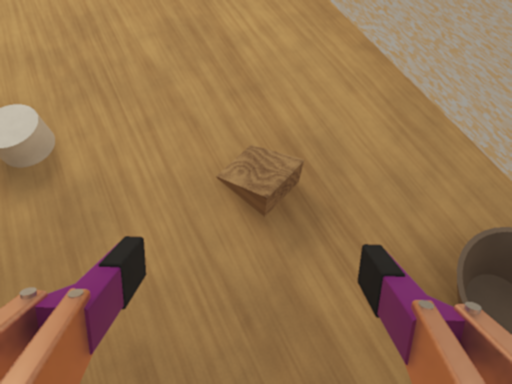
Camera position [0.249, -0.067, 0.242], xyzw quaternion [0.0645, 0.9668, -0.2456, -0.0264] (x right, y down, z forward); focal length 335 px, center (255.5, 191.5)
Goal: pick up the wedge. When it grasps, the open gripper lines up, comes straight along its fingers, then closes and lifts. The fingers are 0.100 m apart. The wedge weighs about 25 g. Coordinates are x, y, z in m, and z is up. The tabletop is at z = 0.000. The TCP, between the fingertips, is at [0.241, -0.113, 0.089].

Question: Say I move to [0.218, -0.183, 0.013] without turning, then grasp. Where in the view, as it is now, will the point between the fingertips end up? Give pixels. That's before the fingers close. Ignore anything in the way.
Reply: [268, 197]

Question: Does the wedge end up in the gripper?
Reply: No.

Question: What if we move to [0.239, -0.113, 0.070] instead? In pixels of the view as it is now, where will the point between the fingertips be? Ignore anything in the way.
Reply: [255, 271]

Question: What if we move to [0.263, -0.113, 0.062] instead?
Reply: [211, 280]

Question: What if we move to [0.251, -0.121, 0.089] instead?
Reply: [229, 246]

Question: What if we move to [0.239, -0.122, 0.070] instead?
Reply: [253, 254]
